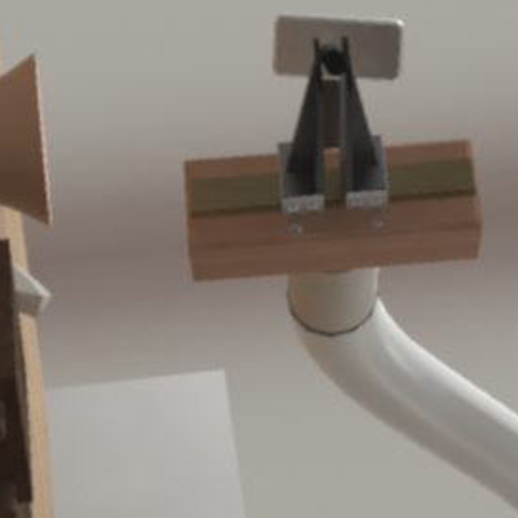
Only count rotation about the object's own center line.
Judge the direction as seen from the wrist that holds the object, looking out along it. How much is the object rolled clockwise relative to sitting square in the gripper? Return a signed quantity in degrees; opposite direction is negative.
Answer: +17

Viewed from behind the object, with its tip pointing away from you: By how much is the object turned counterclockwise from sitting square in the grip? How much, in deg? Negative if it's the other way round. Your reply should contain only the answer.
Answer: -17
